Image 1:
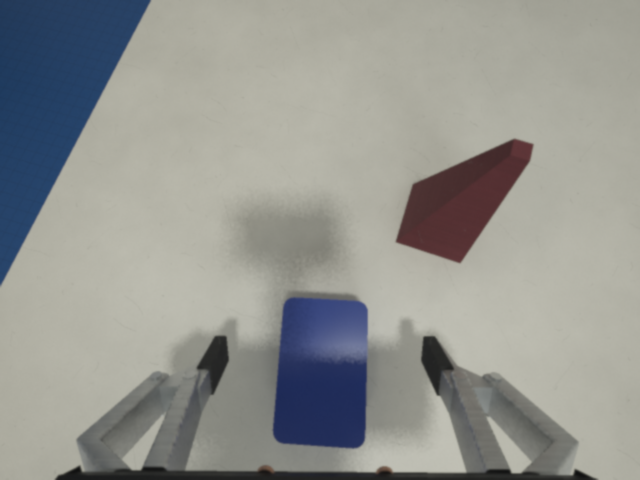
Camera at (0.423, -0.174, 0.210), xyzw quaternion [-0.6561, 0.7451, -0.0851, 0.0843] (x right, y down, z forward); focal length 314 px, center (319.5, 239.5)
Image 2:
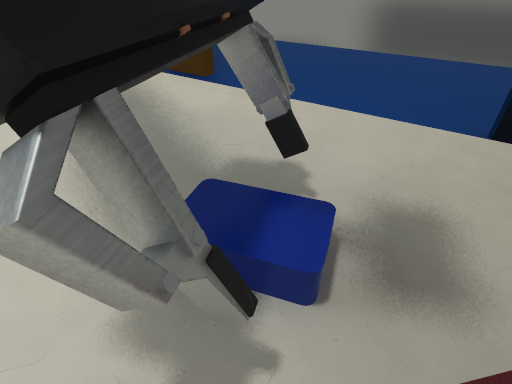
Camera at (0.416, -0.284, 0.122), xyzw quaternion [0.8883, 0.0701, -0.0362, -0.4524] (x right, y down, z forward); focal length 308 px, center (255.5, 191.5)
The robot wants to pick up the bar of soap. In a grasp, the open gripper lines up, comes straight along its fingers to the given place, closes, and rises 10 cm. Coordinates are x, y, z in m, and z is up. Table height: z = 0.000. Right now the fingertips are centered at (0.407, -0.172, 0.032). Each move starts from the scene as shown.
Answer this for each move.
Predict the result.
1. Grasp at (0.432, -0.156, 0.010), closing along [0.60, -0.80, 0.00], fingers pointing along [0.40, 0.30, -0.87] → It slips out as the fingers close.
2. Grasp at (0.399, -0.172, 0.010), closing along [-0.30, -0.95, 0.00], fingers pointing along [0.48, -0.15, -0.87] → It's held firmly, and lifts cleanly.
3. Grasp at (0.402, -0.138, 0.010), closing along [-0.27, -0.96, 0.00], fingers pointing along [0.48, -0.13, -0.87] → A finger hits the bar of soap on the way in.
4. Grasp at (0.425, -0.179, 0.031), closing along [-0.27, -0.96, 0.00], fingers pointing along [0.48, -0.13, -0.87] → The fingers miss it, and close on air.
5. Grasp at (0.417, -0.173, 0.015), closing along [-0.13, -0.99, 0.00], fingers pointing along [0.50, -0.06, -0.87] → It's held firmly, and lifts cleanly.
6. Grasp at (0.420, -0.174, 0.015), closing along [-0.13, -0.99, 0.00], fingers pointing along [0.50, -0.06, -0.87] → It's held firmly, and lifts cleanly.
